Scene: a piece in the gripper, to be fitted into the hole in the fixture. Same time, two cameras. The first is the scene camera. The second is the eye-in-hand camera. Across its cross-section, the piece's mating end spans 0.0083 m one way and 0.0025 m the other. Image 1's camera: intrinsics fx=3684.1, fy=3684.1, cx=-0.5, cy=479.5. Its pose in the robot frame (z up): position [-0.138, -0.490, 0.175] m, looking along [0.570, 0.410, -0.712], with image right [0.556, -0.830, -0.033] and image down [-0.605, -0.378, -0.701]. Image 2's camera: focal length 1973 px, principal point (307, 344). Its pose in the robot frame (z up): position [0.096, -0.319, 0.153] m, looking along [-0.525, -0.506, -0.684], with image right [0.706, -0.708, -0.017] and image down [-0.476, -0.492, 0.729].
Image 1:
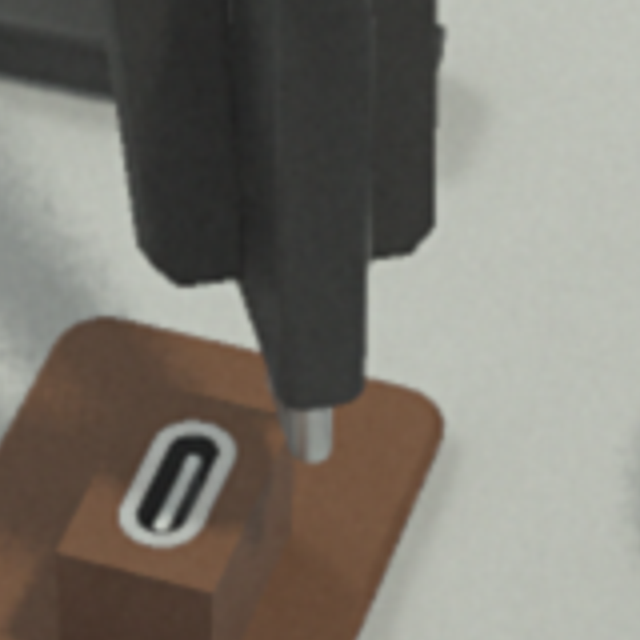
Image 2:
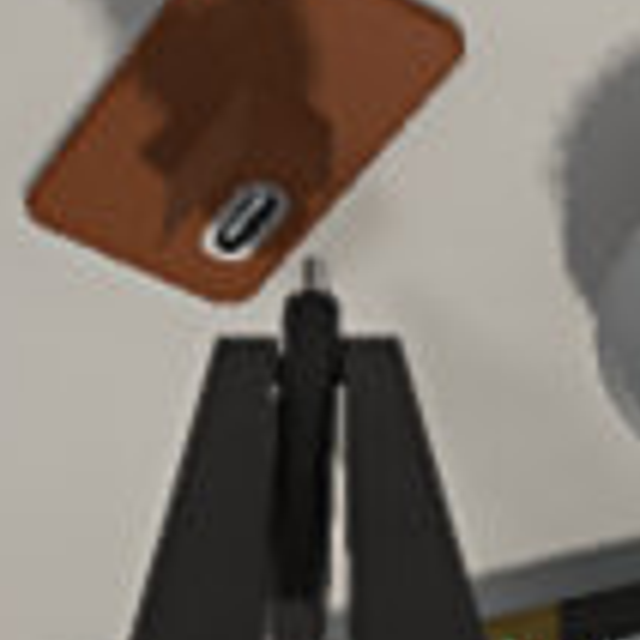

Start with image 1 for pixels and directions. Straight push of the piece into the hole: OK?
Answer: No. Turn the piece 32 deg clockwise, as seen from its tail end. Shift the piece 0.7 cm to the left. Then slide it straight in.

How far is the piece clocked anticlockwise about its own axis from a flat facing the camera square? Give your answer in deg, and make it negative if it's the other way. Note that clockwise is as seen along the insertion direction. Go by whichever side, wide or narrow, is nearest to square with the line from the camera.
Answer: +14
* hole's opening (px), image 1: (177, 483)
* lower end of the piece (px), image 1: (298, 416)
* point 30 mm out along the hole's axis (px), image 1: (178, 106)
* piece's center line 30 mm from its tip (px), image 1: (299, 30)
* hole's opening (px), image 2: (245, 222)
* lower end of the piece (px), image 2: (315, 284)
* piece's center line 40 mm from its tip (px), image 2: (294, 633)
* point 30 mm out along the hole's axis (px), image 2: (231, 459)
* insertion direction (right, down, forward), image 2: [0.02, -0.73, 0.68]
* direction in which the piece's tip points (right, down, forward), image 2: [0.04, -0.74, 0.67]
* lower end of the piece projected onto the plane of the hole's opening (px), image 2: (316, 239)
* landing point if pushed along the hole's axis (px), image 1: (295, 489)

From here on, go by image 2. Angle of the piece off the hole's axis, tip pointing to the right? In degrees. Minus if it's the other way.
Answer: +2

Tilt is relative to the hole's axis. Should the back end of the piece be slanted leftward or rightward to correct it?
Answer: It should be slanted rightward.
